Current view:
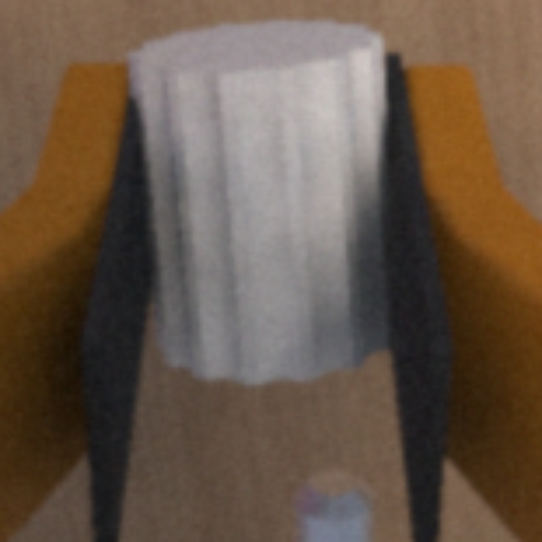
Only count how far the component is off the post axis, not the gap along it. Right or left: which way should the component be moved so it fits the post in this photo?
right
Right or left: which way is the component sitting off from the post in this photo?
left
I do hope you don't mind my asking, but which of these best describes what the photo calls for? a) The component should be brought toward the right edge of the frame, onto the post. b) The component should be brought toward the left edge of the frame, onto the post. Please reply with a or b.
a
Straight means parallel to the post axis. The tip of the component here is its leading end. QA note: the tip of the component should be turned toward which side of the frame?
Left
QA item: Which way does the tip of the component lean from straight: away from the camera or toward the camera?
The tip leans 7° toward the camera.
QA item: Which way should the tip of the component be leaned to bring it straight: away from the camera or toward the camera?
The tip should be leaned 7° away from the camera.
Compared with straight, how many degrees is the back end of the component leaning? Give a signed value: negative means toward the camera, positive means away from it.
+7°
